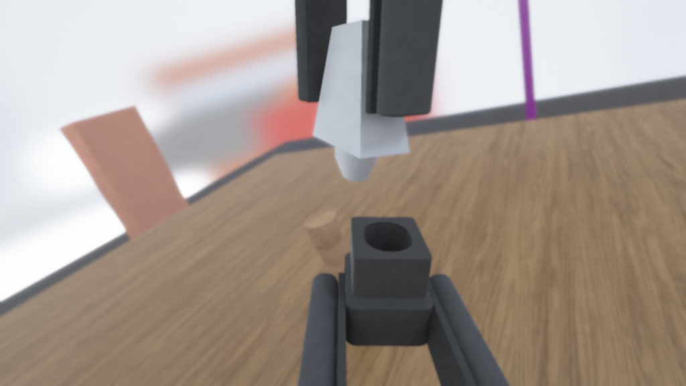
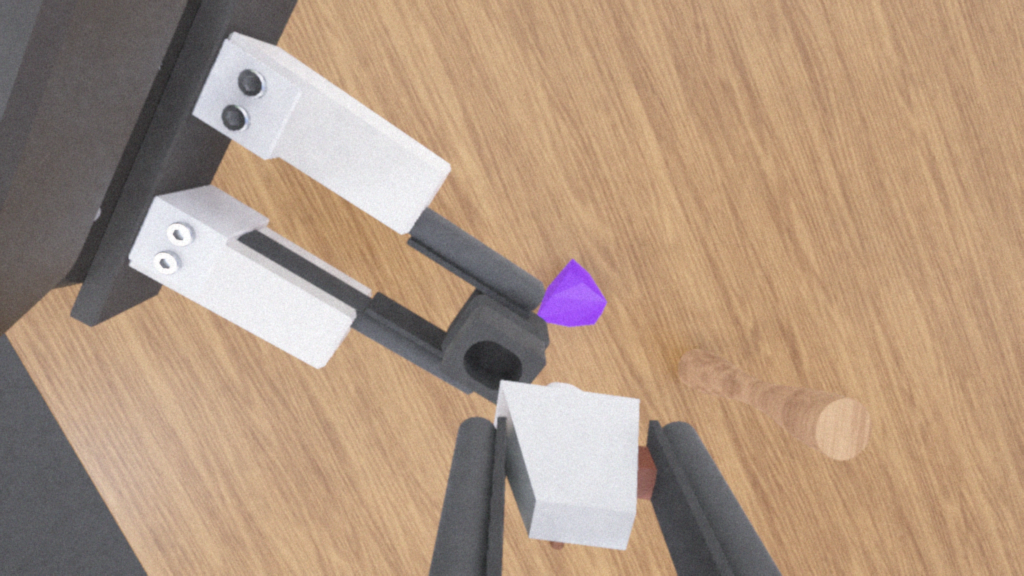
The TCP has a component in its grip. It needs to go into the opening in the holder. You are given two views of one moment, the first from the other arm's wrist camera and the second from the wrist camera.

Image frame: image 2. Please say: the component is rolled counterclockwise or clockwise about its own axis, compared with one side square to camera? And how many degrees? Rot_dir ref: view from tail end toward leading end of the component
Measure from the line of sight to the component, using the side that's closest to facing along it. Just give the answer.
Clockwise, 18°
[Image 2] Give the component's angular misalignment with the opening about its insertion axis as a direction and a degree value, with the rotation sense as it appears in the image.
anticlockwise 26 deg
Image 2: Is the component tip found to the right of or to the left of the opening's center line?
Right
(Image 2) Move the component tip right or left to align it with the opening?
Left
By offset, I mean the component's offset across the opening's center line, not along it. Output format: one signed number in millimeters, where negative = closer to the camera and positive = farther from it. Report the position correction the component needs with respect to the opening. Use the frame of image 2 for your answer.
-1.9
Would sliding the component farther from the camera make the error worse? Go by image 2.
Yes
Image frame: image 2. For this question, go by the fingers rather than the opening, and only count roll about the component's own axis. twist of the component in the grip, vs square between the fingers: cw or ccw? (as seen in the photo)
cw
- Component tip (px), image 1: (355, 176)
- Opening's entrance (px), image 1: (387, 235)
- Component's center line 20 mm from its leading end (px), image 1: (357, 97)
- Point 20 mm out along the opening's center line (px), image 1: (393, 152)
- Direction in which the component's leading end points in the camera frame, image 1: [-0.01, 0.93, 0.36]
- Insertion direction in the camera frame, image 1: [-0.01, 0.93, 0.36]
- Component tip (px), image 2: (560, 394)
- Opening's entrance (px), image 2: (493, 365)
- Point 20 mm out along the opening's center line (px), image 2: (487, 414)
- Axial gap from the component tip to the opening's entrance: 10.1 mm
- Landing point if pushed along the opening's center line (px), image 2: (556, 371)
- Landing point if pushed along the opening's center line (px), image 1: (354, 211)
